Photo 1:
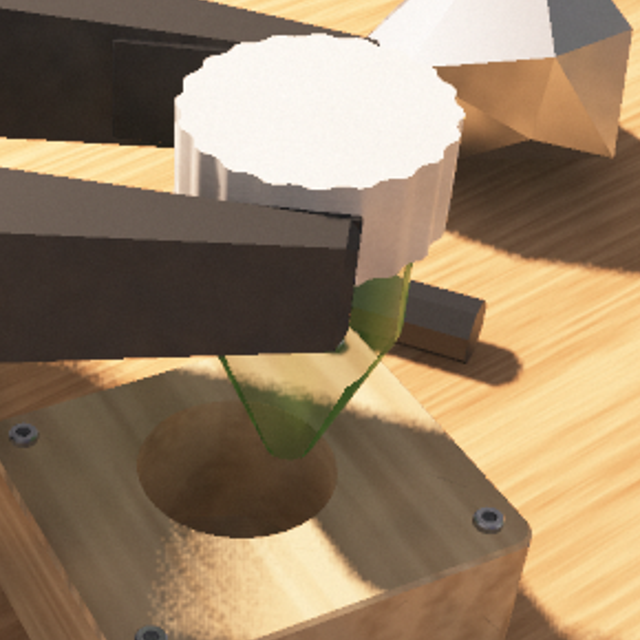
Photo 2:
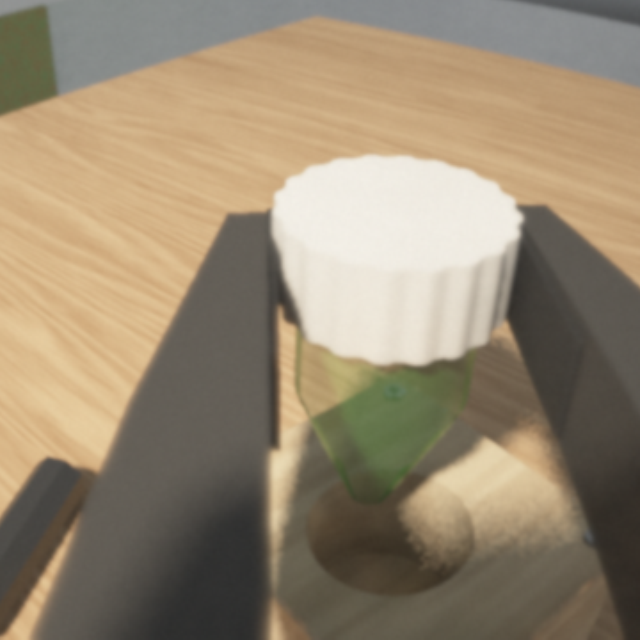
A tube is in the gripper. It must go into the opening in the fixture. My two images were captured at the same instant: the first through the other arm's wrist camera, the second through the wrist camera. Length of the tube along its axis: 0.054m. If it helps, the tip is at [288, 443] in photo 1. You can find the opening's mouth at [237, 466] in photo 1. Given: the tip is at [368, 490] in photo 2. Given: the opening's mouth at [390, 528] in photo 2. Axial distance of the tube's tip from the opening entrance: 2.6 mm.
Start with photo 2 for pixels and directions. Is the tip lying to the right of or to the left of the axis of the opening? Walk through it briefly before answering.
Tip at [368, 490], opening at [390, 528]
Gap along the axis ≈ 2.6 mm
Pushed straight in, it lands at [367, 501]
Its miss has a component of 26.4 px to the left
Scale that way ≈ 5.93 px/mm
Offset = 26.4 / 5.93 = 4.5 mm
=> Left
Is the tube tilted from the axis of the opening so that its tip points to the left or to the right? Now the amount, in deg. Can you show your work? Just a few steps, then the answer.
Tip at [368, 490]
50 mm back along its center line: [396, 229]
If it were straight, that would be at [388, 228]
The difference has a component of 8.1 px to the right
At about 7.42 px/mm, that's 8.1 / 7.42 = 1.1 mm
Its back end leans asin(1.1 / 50) = 1° that way, so its tip points to the left
=> 1° left
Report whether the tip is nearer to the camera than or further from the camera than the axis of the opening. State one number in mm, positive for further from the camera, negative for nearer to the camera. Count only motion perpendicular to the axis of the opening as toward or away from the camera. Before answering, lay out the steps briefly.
Photo 2: tip at [368, 490], opening at [390, 528]
Photo 1: tip at [288, 443], opening at [237, 466]
Let g be the gap along the axis, d the offset away from photo 2's camera, and s the offset to the right in photo 2
s ≈ -4.5 mm
In photo 2 it looks 6.1 mm out along the axis: 0.66 g + 0.75 d + 0.02 s = 6.1
In photo 1 it looks 3.7 mm out along the axis: 0.73 g - 0.18 d - 0.66 s = 3.7
Solving: g = 2.5 mm, d = 6.1 mm
=> 6.1
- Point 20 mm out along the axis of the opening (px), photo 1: [245, 355]
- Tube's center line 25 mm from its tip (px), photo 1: [301, 302]
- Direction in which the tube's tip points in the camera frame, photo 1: [0.01, 0.69, 0.72]
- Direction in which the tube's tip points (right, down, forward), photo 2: [0.04, 0.89, 0.46]
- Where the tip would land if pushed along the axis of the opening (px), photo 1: [286, 456]
